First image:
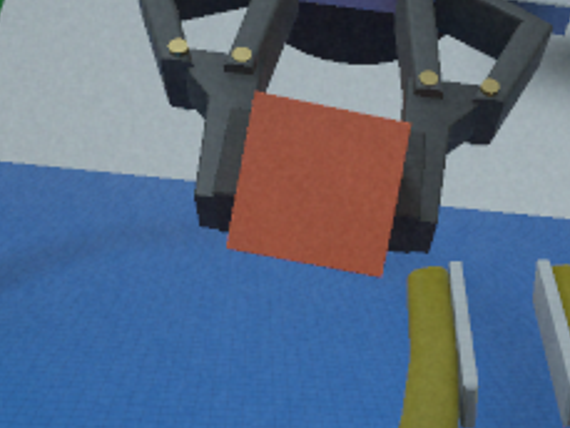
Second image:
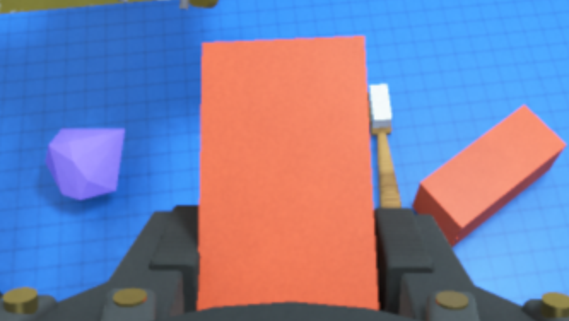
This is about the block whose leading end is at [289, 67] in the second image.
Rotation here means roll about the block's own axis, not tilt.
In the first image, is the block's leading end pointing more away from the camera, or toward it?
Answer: toward
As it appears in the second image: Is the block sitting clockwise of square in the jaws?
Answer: no
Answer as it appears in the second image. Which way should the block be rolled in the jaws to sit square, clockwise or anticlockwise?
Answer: clockwise
